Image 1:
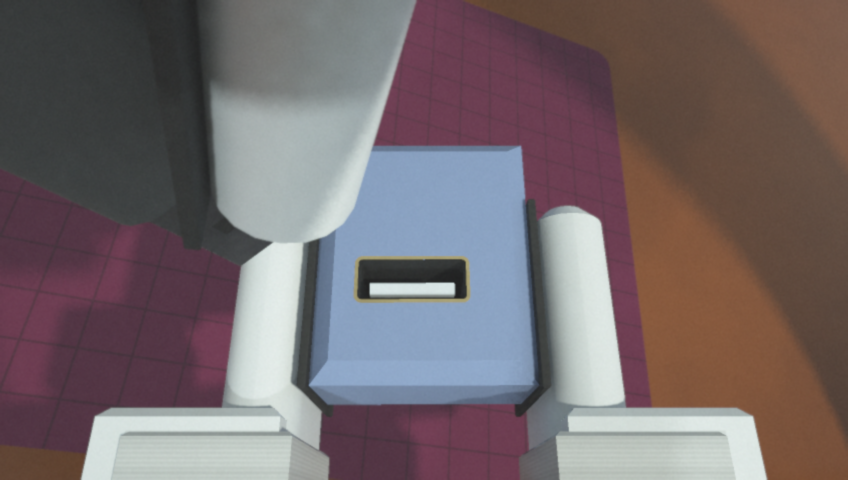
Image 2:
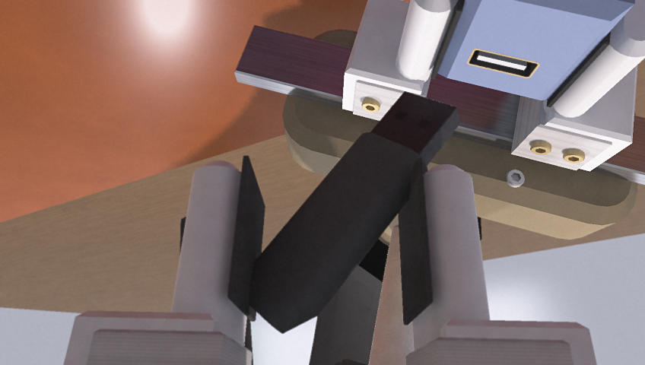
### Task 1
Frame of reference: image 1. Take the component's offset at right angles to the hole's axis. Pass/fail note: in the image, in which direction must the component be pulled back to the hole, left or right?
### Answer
Right
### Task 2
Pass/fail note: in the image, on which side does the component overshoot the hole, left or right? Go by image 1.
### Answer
Left
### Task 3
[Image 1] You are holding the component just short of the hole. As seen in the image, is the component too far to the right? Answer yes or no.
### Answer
No
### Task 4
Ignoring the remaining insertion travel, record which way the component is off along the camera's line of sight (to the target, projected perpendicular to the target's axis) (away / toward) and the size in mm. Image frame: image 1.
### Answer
Away, 5 mm
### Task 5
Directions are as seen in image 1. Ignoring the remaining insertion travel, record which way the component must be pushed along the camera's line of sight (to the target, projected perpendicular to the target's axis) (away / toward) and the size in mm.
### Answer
Toward, 5 mm
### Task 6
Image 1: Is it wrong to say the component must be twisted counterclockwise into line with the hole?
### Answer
Yes
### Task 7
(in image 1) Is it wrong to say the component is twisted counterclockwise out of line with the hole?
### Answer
No
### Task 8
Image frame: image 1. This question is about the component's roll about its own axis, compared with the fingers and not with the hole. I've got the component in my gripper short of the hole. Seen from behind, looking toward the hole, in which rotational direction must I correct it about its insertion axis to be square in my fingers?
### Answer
Clockwise
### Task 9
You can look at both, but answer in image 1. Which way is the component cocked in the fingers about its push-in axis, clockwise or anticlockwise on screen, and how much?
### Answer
anticlockwise, 29°
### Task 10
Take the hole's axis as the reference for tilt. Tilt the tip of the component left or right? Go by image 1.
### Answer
Left
